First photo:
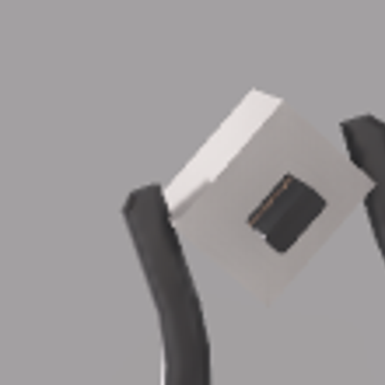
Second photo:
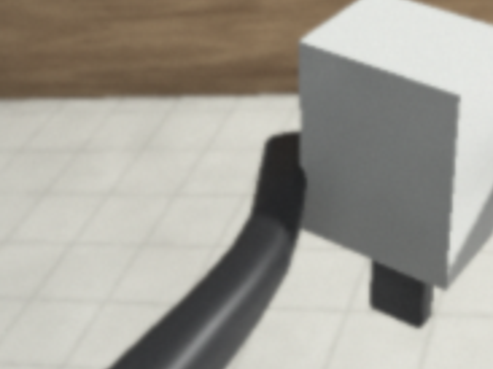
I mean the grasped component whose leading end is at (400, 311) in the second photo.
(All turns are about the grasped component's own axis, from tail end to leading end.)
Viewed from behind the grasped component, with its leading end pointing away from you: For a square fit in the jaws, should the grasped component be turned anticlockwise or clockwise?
Anticlockwise

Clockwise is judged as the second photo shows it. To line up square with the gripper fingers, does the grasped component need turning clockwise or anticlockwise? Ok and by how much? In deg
Anticlockwise, 31°
